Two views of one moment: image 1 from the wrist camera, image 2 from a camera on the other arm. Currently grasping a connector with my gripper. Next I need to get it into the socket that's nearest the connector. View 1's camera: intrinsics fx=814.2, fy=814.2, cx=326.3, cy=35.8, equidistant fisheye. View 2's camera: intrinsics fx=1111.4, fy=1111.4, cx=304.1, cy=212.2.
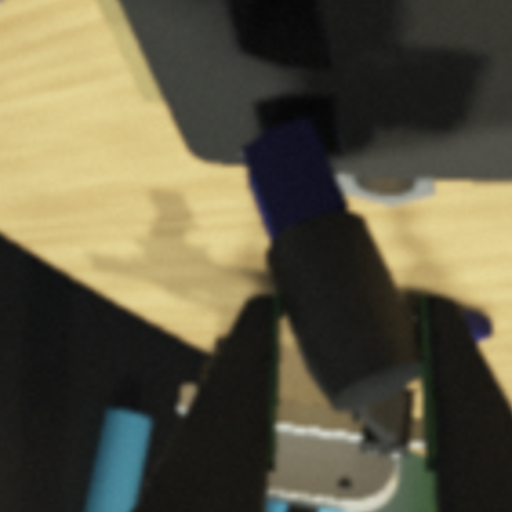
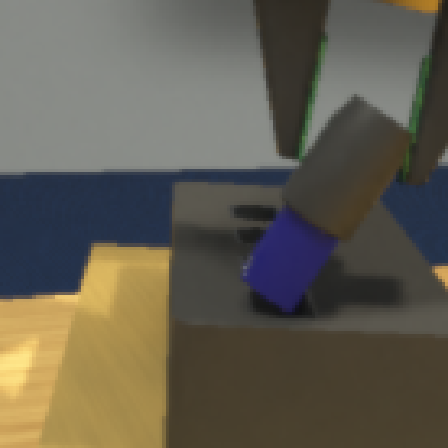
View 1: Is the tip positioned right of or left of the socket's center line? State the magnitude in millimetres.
3 mm left

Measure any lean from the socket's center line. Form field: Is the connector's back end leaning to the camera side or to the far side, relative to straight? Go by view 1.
The back end leans 7.7° to the camera side.

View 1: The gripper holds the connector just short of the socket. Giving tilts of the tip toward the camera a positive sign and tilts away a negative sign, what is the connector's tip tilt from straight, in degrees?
-7.7°

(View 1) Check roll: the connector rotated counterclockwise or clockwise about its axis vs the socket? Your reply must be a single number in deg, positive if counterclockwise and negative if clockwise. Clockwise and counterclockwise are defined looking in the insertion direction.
-6.1

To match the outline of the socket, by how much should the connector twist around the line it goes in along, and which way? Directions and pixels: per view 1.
Anticlockwise, 6.1°.

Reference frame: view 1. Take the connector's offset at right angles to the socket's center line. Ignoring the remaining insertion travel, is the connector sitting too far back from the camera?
Yes.

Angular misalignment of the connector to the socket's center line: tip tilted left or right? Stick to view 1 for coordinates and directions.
Left

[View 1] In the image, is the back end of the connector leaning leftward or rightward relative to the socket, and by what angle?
Rightward, 28.2°

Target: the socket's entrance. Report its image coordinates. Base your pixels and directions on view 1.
[299, 126]

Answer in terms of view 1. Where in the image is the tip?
[276, 155]

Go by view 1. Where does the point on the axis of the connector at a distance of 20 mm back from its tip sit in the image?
[325, 268]

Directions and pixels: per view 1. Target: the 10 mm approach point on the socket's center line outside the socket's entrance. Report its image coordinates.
[289, 185]

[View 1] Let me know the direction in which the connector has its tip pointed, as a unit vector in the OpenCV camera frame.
[-0.37, -0.70, 0.61]

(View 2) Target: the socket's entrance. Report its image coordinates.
[280, 302]

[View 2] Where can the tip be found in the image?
[265, 287]

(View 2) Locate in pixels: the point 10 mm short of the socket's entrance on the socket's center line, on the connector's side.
[285, 251]

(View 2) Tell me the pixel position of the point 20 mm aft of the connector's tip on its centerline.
[325, 199]

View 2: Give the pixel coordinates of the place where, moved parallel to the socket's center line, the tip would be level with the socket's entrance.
[264, 306]

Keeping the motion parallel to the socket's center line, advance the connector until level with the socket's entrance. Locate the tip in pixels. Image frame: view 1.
[280, 135]

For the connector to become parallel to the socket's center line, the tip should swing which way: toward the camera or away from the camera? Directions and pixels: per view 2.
Away

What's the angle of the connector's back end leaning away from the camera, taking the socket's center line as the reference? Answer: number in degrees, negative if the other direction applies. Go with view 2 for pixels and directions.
4.0
